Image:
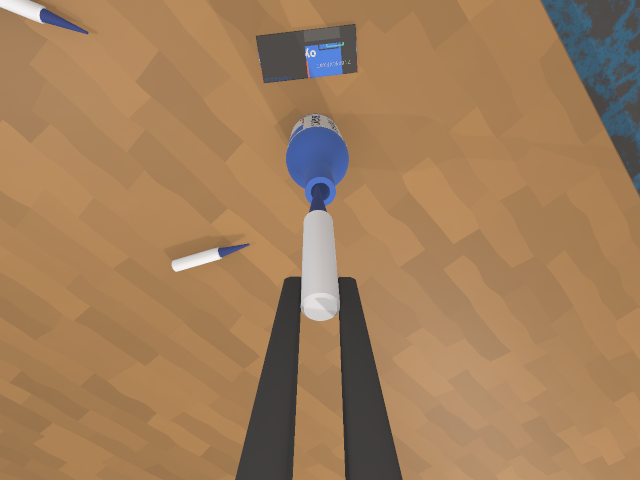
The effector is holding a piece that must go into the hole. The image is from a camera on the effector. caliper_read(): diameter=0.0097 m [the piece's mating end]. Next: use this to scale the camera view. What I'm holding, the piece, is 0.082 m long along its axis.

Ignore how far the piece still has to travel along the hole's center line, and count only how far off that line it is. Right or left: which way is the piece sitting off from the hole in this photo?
left

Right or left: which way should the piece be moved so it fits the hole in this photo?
right

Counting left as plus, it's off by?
1.4 mm

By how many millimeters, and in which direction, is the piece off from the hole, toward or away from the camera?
4.7 mm toward the camera

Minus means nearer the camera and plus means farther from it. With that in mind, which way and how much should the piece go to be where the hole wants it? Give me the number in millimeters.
+4.7 mm

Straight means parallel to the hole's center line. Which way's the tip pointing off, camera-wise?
Toward the camera.
